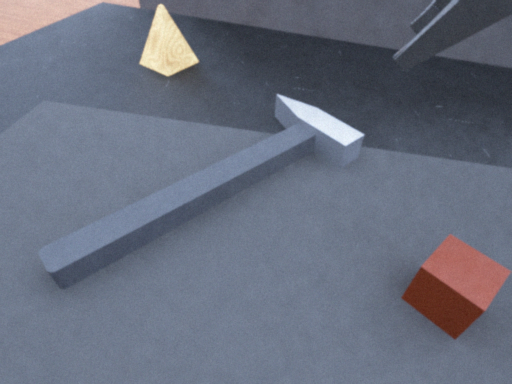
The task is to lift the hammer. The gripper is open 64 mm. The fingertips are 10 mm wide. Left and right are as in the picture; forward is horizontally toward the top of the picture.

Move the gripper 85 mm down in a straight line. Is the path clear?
Yes
